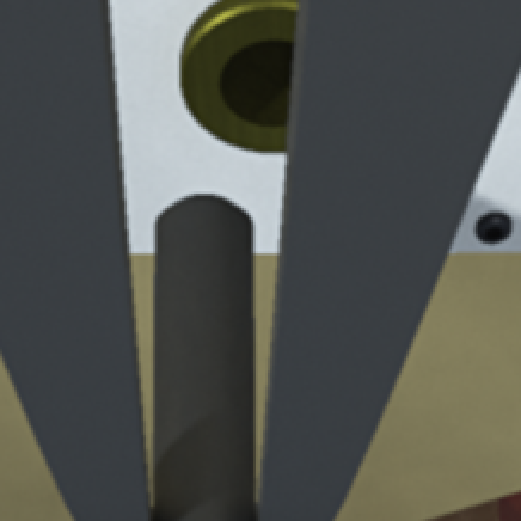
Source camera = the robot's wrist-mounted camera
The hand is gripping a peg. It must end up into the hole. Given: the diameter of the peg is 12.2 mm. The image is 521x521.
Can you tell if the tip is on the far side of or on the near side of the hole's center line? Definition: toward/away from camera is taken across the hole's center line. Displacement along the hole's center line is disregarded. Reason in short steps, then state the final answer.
Tip at (204, 215), hole at (274, 85)
Gap along the axis ≈ 11.9 mm
Pushed straight in, it lands at (207, 136)
Its miss has a component of 53.8 px to the far side
Scale that way ≈ 6.46 px/mm
Offset = 53.8 / 6.46 = 8.3 mm
So: Far side
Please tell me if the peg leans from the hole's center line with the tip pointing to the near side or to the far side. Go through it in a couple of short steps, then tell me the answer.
If it were straight, the peg would be seen about 49° from end-on
It's seen about 56° from end-on
Its rear end leans 56 - 49 = 7° to the far side, so its tip points to the near side
So: Near side
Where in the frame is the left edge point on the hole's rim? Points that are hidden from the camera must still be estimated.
(219, 83)
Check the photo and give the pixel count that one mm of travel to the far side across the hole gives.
6.8
